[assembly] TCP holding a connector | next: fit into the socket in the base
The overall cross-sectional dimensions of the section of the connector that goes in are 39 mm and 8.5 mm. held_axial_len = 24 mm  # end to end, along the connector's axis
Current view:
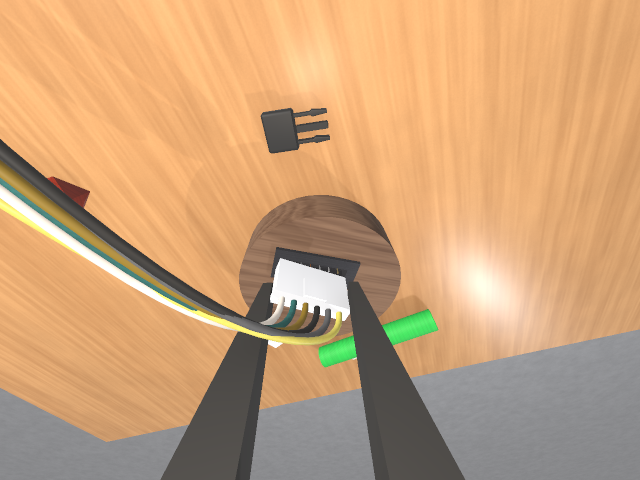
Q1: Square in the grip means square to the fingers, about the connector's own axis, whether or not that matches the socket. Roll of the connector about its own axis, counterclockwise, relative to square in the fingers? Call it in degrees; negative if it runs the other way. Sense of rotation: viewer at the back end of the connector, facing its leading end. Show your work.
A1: Across its leading end, its midline runs from (278, 263) to (341, 282)
Square in the fingers, that would run from (276, 273) to (345, 272)
So it's rolled about 22° clockwise
Answer: -22
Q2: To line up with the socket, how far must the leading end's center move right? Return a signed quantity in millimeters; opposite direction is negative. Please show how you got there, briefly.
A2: Leading end at (311, 273), socket at (315, 270)
Gap along the axis ≈ 12.9 mm
Pushed straight in, it lands at (310, 259)
Its miss has a component of 4.1 px left
Scale that way ≈ 1.62 px/mm
Offset = 4.1 / 1.62 = 2.5 mm
Answer: 2.5
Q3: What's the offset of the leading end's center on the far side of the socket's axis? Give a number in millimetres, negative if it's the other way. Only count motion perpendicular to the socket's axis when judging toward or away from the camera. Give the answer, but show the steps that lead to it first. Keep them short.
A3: Leading end at (311, 273), socket at (315, 270)
Gap along the axis ≈ 12.9 mm
Pushed straight in, it lands at (310, 259)
Its miss has a component of 11.7 px closer to the camera
Scale that way ≈ 1.26 px/mm
Offset = 11.7 / 1.26 = 9.3 mm
Answer: -9.3
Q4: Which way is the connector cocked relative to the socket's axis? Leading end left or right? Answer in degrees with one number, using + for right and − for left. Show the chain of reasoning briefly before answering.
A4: Leading end at (311, 273)
20 mm back along its center line: (311, 299)
If it were straight, that would be at (311, 299)
The difference has a component of 0.1 px right
At about 1.99 px/mm, that's 0.1 / 1.99 = 0.1 mm
Its back end leans asin(0.1 / 20) = 0° that way
Answer: 0
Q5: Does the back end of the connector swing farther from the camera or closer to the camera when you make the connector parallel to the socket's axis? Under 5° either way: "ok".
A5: ok
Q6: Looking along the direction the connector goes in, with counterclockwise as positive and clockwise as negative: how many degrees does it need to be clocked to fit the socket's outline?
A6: 9°
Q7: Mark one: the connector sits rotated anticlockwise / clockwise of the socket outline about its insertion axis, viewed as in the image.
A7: clockwise
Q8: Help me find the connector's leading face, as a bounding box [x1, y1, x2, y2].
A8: [275, 257, 345, 287]
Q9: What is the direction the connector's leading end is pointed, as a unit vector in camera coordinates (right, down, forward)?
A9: [-0.04, -0.55, 0.83]
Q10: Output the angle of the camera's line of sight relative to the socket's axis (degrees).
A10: 40°
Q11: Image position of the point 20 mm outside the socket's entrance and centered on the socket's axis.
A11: (315, 293)
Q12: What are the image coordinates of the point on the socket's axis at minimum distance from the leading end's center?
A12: (315, 285)
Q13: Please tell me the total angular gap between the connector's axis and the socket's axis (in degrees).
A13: 1°
